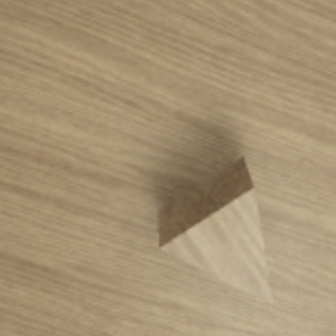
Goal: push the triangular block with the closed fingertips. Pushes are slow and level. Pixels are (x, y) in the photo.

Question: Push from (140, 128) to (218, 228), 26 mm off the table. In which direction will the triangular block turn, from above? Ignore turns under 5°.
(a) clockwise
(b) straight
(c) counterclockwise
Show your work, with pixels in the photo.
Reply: In the photo, it goes mostly down.
The center of mass is at (225, 230). Projected to the push's height, it's at (227, 239).
The push's line passes through the center of mass.
Pushing down, through the center of mass, slides it with almost no turn.
Answer: b
